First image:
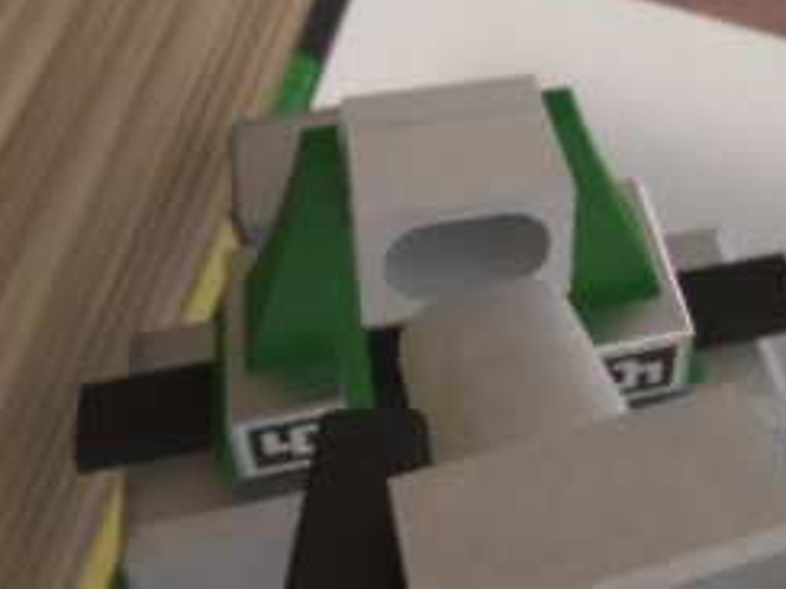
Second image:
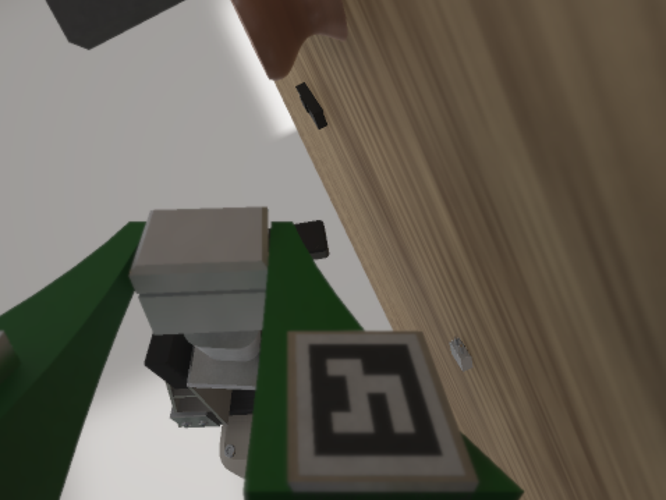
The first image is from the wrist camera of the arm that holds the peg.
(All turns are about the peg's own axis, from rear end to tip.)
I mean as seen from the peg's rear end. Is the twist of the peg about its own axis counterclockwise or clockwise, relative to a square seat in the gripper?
counterclockwise
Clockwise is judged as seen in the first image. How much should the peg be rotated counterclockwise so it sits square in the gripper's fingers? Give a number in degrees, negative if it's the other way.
-5
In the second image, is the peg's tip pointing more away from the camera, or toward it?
toward
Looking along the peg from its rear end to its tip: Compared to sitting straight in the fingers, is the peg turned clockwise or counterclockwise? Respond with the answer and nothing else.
counterclockwise
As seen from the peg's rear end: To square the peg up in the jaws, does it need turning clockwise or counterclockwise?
clockwise
